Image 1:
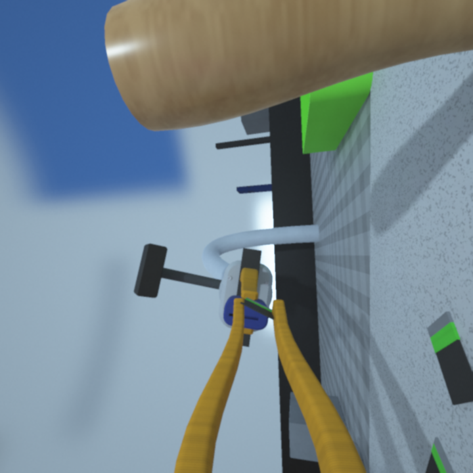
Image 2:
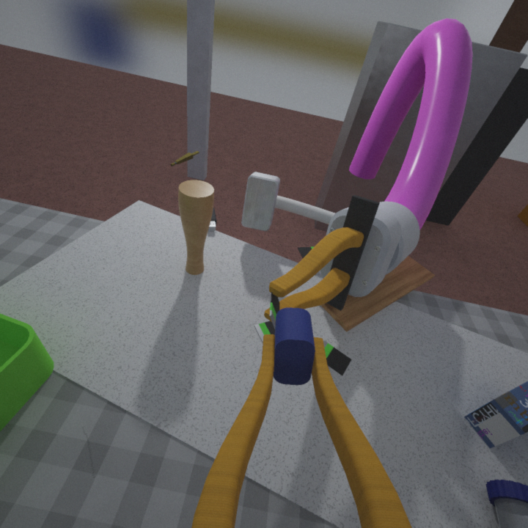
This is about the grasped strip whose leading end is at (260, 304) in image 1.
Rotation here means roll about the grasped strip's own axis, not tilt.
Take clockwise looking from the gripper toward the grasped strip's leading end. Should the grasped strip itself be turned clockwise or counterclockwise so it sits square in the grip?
counterclockwise
